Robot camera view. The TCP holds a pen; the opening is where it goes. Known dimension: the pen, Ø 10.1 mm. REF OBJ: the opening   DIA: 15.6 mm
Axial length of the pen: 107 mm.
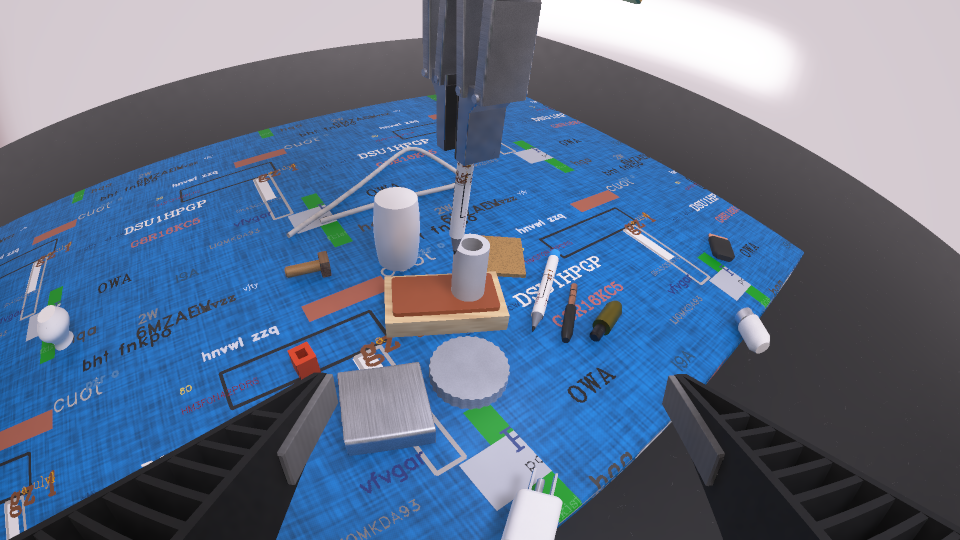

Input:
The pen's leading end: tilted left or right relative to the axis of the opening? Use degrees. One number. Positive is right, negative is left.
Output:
-2
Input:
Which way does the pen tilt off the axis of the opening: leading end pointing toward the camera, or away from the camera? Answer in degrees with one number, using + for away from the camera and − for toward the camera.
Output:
3
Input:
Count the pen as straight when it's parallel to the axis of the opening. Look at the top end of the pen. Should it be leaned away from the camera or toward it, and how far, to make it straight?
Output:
Away from the camera, 3 degrees
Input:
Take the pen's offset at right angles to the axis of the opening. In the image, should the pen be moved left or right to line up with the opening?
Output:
Right
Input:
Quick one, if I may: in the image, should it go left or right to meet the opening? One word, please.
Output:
right
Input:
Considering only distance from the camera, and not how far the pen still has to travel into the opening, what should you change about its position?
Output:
Move it farther from the camera
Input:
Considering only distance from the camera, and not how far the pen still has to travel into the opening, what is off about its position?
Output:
It is too close to the camera
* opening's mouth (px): (472, 244)
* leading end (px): (454, 254)
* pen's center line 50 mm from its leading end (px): (461, 193)
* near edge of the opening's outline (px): (471, 250)
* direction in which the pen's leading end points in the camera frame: [-0.14, 0.74, 0.66]
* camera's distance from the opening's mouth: 31.0 cm
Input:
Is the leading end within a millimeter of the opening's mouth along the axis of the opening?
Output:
yes
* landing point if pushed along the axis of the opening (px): (454, 254)
